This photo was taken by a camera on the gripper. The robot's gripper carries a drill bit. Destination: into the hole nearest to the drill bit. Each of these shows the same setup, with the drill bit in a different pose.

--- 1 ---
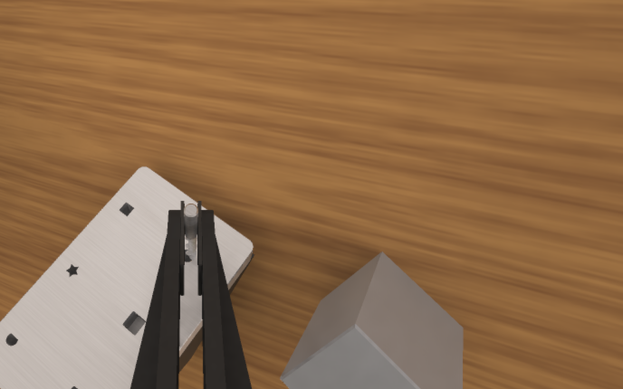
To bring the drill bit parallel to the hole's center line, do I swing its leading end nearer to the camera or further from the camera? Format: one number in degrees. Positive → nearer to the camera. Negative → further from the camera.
2
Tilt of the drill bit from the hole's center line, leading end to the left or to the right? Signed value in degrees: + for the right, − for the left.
-2
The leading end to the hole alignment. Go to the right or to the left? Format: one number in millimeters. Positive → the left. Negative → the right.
1
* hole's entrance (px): (187, 255)
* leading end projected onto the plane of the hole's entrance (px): (191, 256)
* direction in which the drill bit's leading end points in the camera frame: [0.00, 0.42, 0.91]

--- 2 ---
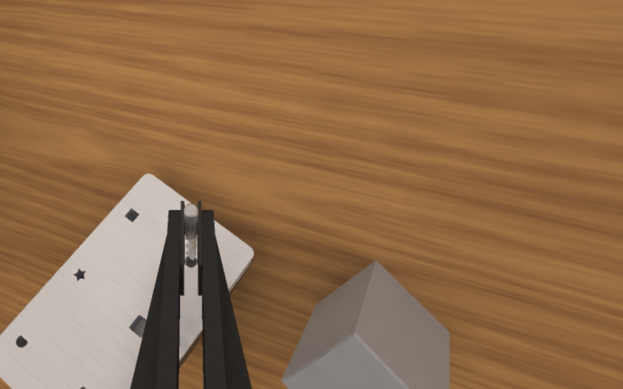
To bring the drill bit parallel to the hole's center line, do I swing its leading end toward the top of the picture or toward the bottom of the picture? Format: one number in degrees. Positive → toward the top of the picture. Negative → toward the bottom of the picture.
0
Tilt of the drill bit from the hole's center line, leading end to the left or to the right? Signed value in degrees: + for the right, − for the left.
0
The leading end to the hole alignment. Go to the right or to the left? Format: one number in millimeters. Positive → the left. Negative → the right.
0
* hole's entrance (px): (191, 261)
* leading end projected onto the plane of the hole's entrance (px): (191, 261)
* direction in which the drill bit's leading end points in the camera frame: [0.00, 0.42, 0.91]

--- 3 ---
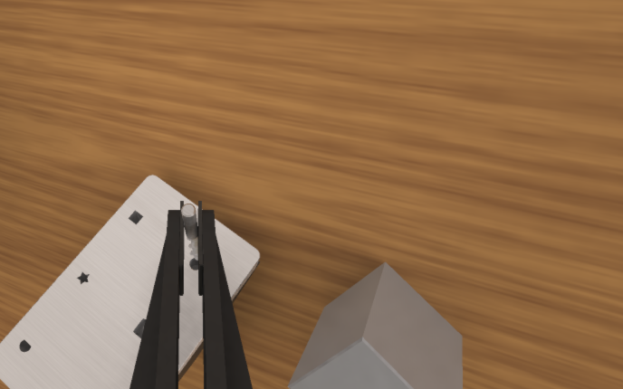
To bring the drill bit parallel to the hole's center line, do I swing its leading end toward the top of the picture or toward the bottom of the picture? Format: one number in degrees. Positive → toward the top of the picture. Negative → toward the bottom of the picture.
0
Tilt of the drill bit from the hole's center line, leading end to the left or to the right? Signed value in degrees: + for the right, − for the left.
1
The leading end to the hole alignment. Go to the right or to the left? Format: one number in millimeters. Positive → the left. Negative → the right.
0
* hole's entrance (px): (195, 263)
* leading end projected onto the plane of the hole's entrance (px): (195, 259)
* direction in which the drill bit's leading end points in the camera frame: [0.05, 0.42, 0.90]

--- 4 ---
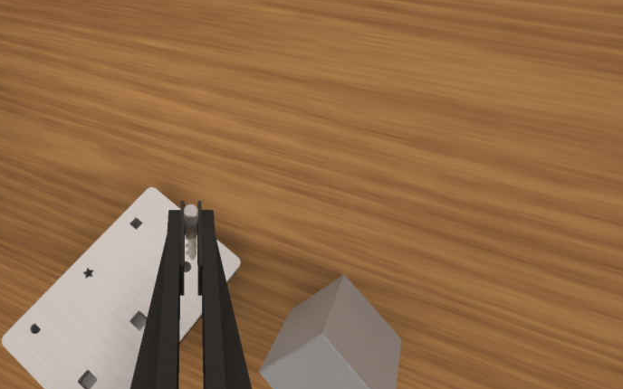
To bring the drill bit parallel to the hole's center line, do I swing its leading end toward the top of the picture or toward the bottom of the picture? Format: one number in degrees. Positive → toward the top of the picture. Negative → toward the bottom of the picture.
0
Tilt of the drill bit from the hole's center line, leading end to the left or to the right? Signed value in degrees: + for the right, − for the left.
4
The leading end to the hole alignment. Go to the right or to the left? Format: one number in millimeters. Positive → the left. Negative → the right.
0
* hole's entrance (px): (185, 266)
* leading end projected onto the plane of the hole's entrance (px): (185, 276)
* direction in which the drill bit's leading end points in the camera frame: [0.00, 0.42, 0.91]

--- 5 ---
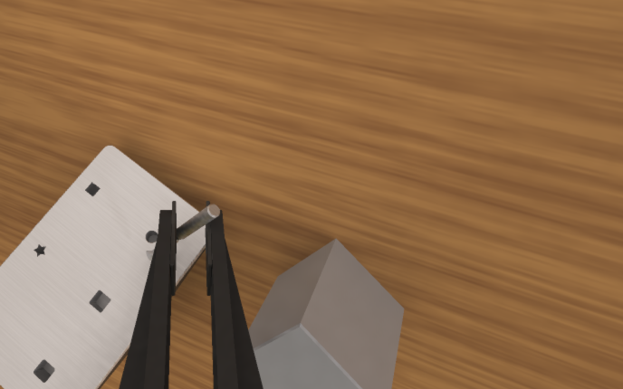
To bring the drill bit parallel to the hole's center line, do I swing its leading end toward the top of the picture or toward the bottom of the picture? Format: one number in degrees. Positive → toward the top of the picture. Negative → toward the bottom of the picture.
9
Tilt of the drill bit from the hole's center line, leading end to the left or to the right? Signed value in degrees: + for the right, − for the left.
-25
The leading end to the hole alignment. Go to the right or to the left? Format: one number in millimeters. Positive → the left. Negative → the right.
0
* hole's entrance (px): (151, 236)
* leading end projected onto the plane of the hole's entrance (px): (151, 257)
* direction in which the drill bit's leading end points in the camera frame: [-0.42, 0.41, 0.81]

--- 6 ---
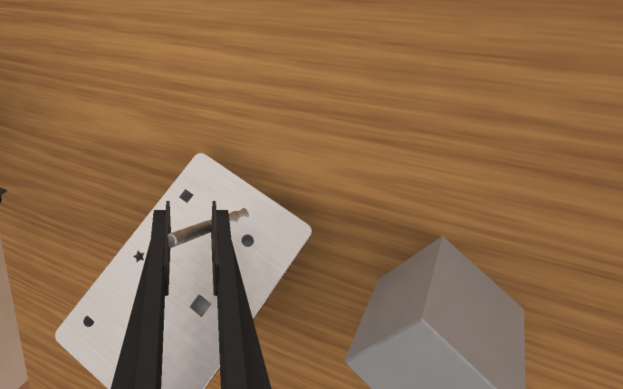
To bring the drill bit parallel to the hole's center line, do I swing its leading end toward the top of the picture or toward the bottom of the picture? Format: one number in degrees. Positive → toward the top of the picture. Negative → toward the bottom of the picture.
-20
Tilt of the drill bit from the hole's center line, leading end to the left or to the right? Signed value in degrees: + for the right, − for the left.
25
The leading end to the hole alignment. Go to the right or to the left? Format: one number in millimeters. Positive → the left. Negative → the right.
0
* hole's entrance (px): (247, 240)
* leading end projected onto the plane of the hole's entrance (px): (246, 219)
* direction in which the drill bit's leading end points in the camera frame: [0.51, -0.06, 0.86]

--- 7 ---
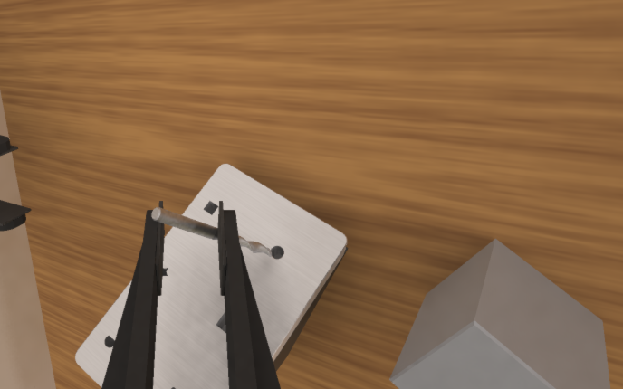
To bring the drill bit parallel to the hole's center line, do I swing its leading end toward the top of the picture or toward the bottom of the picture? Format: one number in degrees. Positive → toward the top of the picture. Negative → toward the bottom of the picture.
2
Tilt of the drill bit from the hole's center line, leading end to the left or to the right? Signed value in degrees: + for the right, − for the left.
35
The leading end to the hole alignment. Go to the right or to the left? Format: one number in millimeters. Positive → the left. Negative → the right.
-3
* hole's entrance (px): (277, 252)
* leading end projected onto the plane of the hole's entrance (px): (270, 256)
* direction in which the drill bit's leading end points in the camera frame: [0.73, 0.33, 0.60]

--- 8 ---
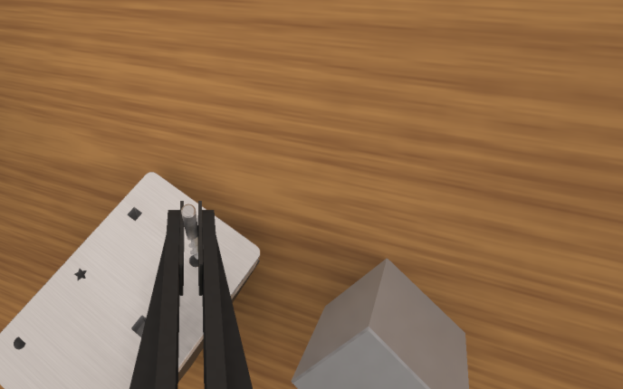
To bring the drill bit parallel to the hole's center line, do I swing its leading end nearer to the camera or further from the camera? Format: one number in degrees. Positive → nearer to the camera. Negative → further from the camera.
3
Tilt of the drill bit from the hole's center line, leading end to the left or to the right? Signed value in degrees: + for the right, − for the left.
3
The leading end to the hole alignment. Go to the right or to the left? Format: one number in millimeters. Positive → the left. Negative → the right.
0
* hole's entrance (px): (195, 260)
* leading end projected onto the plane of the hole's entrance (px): (195, 257)
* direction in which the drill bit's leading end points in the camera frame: [0.05, 0.41, 0.91]
